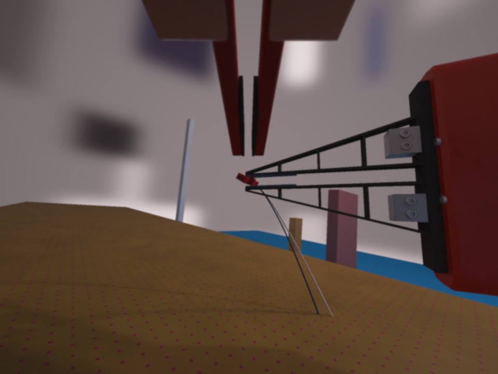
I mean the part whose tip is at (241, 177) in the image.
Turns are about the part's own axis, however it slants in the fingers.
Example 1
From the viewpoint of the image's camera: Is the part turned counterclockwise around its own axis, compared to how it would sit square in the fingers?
no
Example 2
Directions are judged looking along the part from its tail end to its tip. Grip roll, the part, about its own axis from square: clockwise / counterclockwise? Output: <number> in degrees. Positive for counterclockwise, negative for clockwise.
32
